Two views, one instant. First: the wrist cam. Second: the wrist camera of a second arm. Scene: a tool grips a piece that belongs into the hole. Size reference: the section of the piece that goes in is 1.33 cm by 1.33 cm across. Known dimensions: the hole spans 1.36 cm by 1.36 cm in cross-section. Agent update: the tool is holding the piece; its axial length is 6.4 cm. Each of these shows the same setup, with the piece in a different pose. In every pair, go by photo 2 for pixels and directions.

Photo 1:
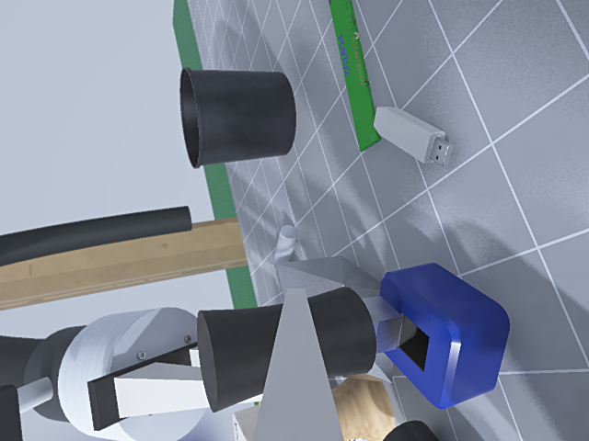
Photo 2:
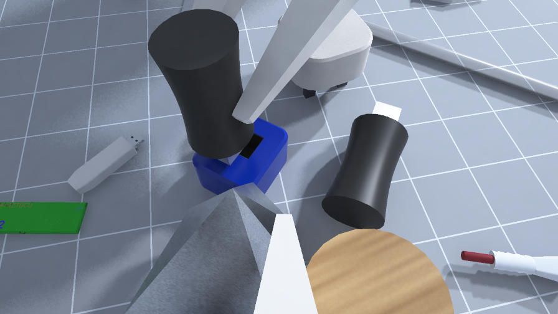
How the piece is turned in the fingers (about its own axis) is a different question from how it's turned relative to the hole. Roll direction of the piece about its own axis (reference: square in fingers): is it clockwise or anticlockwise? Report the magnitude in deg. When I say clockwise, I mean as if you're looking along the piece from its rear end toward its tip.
0°
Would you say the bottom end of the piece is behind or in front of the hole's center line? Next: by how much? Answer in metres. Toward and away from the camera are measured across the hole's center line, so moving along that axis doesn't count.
In front, 0.0050 m
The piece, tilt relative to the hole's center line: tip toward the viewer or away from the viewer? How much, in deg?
Toward, 1°
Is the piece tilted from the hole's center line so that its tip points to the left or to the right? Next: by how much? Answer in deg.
Right, 3°
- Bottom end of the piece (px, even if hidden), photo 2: (226, 149)

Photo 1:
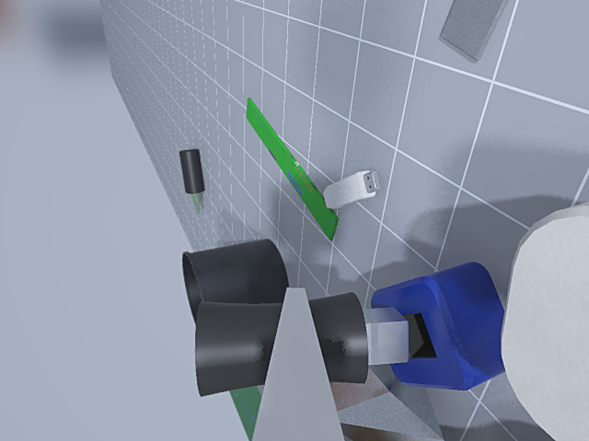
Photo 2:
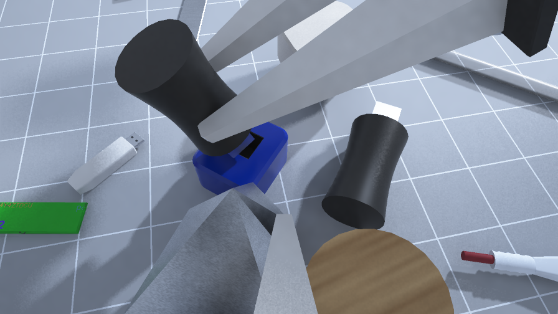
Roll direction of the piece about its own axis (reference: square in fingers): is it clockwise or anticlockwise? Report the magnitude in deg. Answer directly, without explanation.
Anticlockwise, 17°
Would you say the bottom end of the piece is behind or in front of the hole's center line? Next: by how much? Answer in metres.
In front, 0.0007 m
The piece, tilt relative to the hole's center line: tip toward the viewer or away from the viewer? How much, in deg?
Away, 4°
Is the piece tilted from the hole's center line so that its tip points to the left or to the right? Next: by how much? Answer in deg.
Right, 20°
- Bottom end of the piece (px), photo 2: (237, 140)

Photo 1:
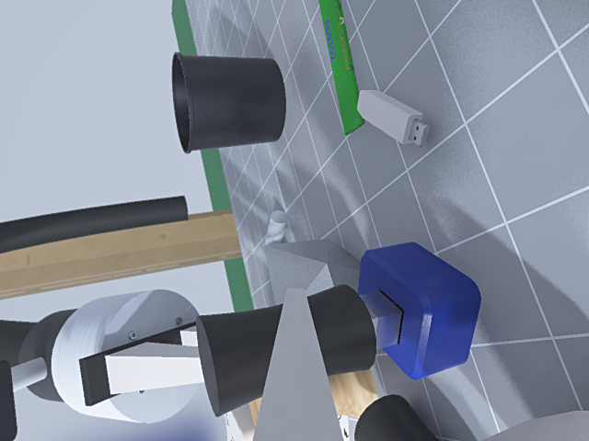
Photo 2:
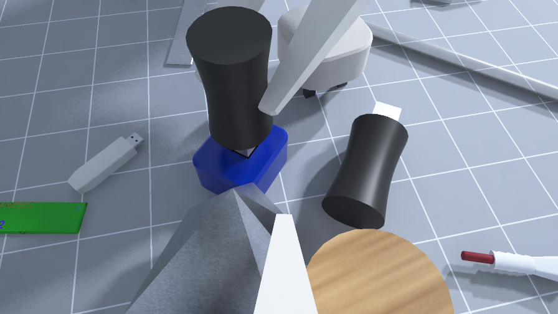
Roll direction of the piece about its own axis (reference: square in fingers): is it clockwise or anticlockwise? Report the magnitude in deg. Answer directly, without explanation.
0°
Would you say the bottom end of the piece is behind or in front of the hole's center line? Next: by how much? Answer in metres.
0.0000 m
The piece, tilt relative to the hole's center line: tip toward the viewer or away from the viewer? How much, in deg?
0°
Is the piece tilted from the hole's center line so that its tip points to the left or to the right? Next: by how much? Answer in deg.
0°
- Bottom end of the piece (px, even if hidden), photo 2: (243, 141)

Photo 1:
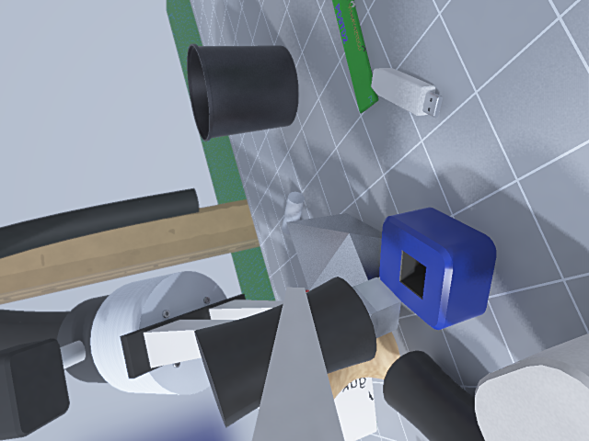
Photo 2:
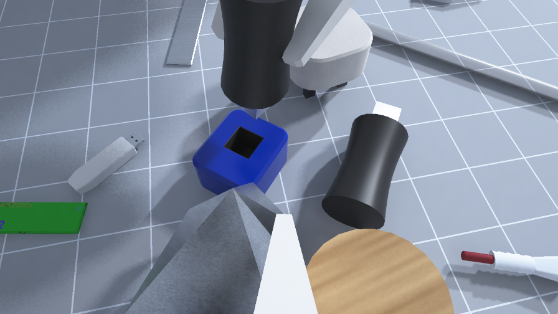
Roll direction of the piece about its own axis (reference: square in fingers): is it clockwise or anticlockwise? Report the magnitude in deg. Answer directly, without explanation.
Clockwise, 9°
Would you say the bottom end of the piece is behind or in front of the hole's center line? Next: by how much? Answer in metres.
Behind, 0.0079 m
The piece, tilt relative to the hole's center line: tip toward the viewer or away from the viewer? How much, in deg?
Away, 3°
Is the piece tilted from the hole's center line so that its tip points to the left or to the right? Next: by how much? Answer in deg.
Left, 5°
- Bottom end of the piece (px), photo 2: (254, 103)

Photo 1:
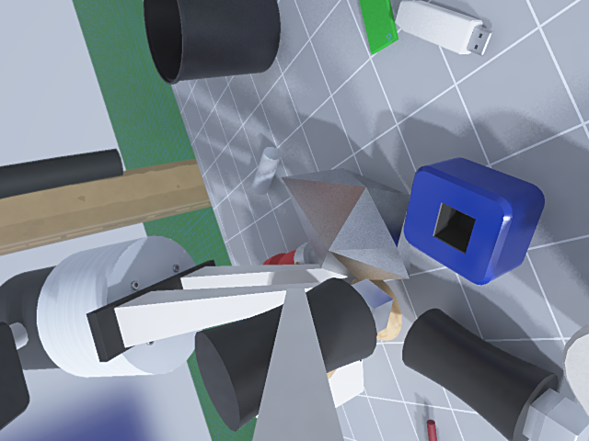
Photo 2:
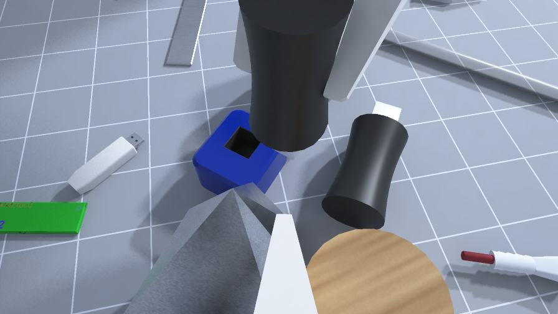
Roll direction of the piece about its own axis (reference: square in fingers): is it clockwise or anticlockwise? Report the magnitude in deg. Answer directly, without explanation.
Clockwise, 7°
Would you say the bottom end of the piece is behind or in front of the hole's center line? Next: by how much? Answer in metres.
In front, 0.0191 m
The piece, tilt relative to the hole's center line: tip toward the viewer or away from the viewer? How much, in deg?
0°
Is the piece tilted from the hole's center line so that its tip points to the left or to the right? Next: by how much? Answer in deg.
Left, 1°
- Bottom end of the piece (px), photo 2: (287, 141)

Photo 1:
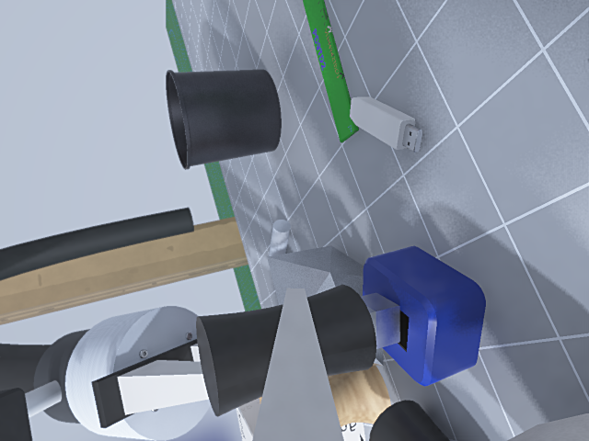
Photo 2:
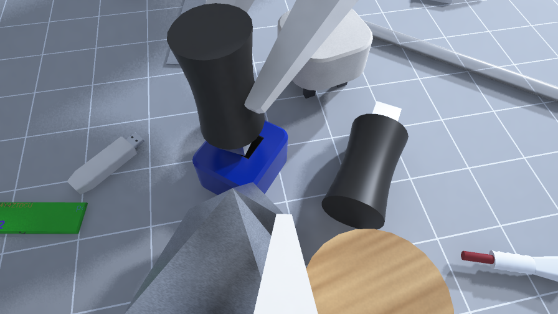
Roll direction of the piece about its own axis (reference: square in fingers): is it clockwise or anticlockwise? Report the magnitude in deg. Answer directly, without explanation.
Anticlockwise, 12°
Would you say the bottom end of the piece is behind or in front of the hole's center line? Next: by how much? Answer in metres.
In front, 0.0002 m
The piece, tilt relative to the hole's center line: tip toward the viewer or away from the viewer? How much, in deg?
Toward, 2°
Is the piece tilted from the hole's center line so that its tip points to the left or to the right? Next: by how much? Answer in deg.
Right, 3°
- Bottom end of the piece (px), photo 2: (237, 141)
